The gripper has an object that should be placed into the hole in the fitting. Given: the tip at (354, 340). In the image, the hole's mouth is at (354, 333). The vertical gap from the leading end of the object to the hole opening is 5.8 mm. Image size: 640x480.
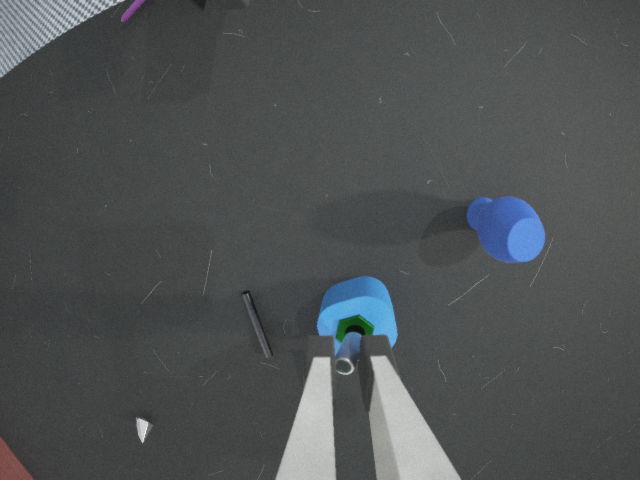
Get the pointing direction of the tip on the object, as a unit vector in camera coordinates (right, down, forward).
[0.34, -0.34, 0.88]

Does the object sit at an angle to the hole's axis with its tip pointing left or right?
Right

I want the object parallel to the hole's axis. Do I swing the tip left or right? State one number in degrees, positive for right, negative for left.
-13.2

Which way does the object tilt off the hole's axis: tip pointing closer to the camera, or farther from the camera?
Closer

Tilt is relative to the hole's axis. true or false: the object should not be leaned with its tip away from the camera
false

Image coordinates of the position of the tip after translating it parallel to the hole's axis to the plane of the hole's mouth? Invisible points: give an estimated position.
(354, 333)

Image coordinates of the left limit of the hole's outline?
(344, 333)

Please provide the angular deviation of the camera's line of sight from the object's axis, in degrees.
40.1

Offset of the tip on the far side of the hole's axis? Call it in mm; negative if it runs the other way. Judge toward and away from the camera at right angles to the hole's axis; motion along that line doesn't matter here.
-0.4

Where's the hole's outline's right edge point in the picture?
(365, 334)

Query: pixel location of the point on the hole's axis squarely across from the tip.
(354, 341)

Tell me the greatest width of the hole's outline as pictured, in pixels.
21

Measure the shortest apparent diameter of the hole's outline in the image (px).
18

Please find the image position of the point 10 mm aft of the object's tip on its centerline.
(347, 355)
